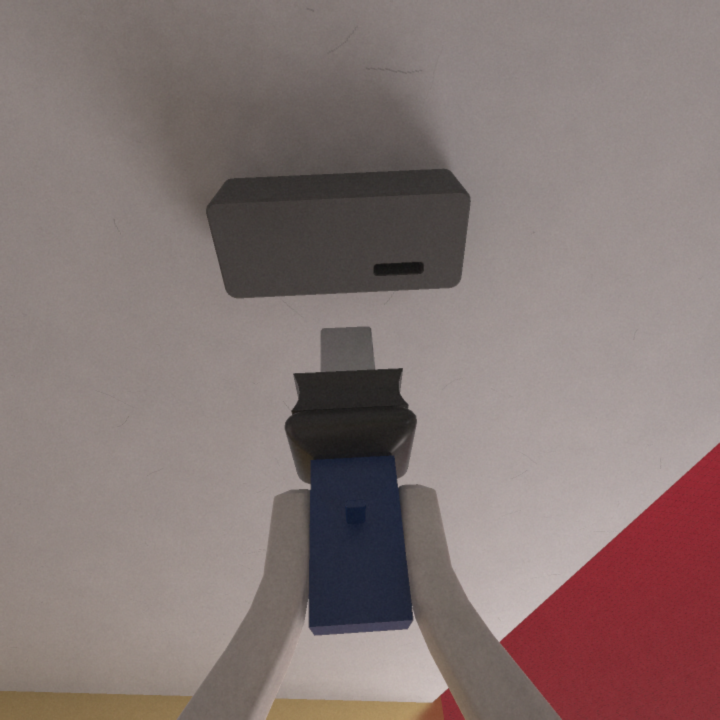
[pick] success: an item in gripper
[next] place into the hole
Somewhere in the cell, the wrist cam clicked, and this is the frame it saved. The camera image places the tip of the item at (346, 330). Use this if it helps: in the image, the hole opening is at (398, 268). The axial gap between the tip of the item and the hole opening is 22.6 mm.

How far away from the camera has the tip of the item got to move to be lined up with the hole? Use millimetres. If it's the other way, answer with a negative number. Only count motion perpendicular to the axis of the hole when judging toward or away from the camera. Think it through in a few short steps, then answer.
Tip at (346, 330), hole at (398, 268)
Gap along the axis ≈ 22.6 mm
Pushed straight in, it lands at (345, 291)
Its miss has a component of 15.4 px farther from the camera
Scale that way ≈ 2.79 px/mm
Offset = 15.4 / 2.79 = 5.5 mm
So: -5.5
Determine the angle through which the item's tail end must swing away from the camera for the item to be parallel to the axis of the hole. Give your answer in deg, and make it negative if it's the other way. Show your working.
If it were straight, the item would be seen about 34° from end-on
It's seen about 48° from end-on
Its tail end leans 48 - 34 = 14° farther from the camera, so its tip points closer to the camera
So: -14
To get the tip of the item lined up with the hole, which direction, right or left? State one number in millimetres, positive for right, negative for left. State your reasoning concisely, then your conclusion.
Tip at (346, 330), hole at (398, 268)
Gap along the axis ≈ 22.6 mm
Pushed straight in, it lands at (345, 291)
Its miss has a component of 56.0 px left
Scale that way ≈ 3.1 px/mm
Offset = 56.0 / 3.1 = 18.1 mm
So: 18.1
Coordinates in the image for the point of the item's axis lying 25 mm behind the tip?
(349, 404)
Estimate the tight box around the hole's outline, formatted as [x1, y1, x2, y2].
[374, 262, 423, 275]
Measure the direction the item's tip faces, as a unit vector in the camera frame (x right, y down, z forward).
[-0.06, -0.78, 0.62]
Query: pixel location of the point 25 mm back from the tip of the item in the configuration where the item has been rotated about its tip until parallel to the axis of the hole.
(347, 388)
